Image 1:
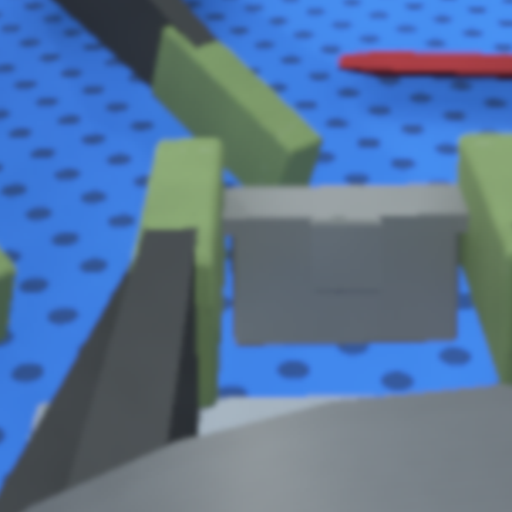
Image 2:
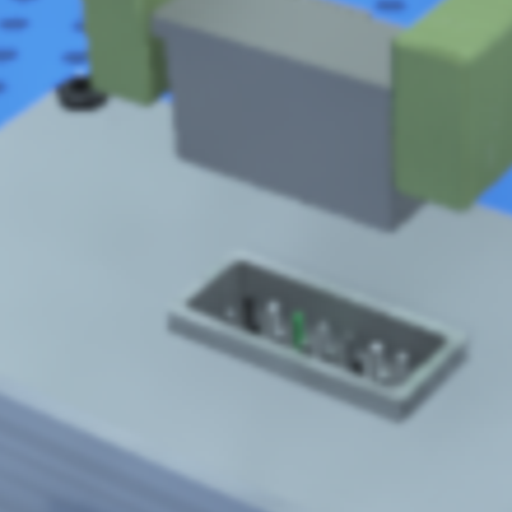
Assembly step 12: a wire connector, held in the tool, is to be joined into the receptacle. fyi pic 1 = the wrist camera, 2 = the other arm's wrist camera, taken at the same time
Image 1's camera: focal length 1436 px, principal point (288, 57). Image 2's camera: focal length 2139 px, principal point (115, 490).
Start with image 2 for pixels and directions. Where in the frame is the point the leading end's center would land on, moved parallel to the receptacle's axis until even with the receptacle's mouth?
(313, 321)
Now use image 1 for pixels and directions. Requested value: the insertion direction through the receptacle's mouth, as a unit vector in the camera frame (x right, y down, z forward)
[0.01, 0.96, 0.26]
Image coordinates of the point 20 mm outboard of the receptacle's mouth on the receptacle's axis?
(344, 298)
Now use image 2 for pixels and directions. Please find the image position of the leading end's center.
(306, 174)
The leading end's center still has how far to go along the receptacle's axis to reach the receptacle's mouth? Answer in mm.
17 mm
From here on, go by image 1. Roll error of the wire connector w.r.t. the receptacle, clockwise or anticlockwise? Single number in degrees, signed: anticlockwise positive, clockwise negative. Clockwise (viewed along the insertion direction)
0
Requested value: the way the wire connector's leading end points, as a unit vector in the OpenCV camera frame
[0.01, 0.96, 0.26]
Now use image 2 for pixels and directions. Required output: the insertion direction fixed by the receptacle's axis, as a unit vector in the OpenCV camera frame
[0.10, 0.75, 0.66]
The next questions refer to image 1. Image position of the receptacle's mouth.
(344, 462)
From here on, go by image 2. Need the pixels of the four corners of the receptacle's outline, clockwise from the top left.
(180, 306), (237, 258), (452, 337), (396, 391)
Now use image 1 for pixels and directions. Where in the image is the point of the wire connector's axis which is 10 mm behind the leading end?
(343, 242)
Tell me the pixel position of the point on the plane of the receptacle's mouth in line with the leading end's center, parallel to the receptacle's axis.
(344, 462)
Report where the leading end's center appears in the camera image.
(344, 327)
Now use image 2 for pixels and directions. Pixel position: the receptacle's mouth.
(313, 321)
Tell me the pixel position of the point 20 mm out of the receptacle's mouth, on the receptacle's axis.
(305, 140)
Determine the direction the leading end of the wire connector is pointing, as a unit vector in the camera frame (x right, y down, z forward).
[0.10, 0.75, 0.66]
